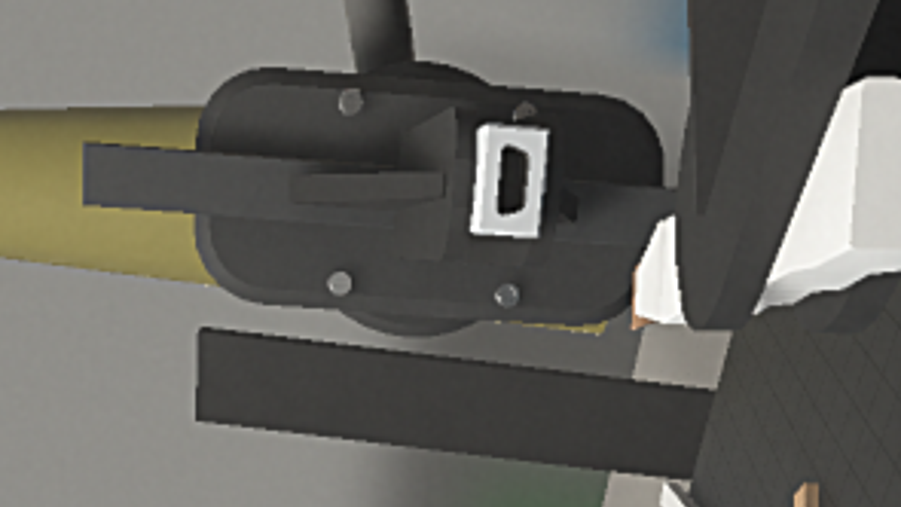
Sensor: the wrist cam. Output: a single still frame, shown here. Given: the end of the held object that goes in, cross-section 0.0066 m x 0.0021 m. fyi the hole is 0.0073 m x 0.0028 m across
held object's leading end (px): (642, 298)
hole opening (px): (513, 181)
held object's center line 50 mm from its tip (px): (785, 225)
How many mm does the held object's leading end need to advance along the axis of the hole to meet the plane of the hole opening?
Hard to tell from nearly end-on: about 6 to 23 mm. A side view would settle it.
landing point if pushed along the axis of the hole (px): (608, 290)
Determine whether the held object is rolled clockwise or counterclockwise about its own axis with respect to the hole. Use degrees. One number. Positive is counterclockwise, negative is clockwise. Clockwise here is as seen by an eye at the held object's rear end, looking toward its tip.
2
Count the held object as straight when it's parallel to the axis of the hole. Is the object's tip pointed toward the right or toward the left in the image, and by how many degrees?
Toward the right, 4°
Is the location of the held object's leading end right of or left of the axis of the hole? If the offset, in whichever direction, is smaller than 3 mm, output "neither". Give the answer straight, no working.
right
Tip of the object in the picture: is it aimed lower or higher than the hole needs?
lower
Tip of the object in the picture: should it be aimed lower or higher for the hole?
higher
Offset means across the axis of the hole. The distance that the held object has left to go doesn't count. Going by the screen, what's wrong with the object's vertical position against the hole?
It's low
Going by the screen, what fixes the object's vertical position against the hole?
Bring it higher
